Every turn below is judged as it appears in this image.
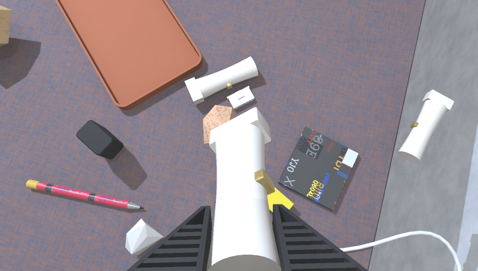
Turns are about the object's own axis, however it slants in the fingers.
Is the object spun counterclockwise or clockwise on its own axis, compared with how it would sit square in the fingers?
counterclockwise
